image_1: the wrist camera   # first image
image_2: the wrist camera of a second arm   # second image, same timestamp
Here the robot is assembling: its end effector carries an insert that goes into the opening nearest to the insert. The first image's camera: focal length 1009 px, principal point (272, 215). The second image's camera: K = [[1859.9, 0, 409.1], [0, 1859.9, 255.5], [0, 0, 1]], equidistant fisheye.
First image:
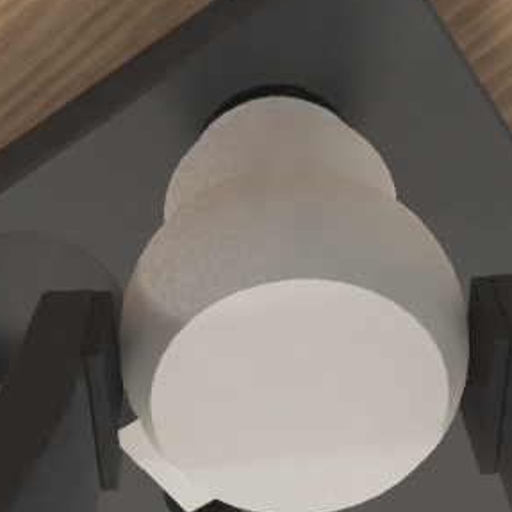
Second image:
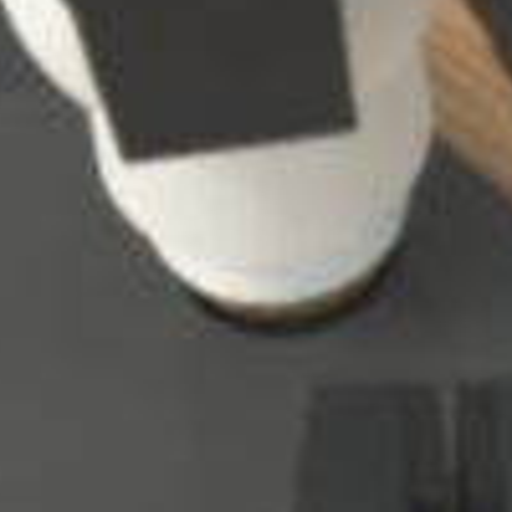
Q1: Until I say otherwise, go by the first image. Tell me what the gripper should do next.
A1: It's lined up and straight, so guide it straight in.
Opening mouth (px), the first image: (275, 157)
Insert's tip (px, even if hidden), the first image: (275, 161)
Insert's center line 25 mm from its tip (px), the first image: (281, 223)
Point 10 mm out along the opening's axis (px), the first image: (277, 180)
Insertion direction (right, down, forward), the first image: [-0.04, -0.48, 0.88]
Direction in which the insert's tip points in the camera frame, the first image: [-0.04, -0.48, 0.88]
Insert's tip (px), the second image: (286, 229)
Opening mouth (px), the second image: (287, 238)
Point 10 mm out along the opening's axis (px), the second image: (278, 194)
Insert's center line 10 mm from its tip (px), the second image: (276, 185)
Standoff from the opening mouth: 2.0 mm
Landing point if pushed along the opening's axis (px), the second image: (287, 238)
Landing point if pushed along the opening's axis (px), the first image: (275, 157)
